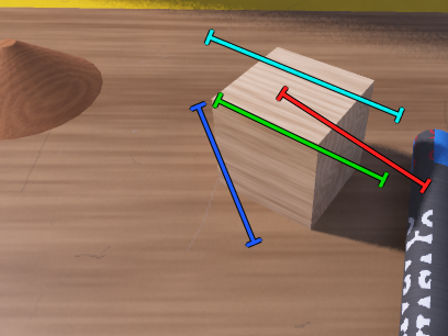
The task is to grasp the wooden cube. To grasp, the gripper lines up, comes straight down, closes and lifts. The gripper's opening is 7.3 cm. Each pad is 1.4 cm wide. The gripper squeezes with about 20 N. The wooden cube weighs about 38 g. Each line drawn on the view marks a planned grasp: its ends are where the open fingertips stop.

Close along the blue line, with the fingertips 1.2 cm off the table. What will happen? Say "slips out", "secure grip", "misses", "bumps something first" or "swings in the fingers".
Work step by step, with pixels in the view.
Open fingertips: (198, 106) and (253, 242)
Way in: clear.
The fingers overlap it by 2.8 cm from their tips.
They meet a corner or a slope.
That's too steep for friction to hold.
Answer: slips out
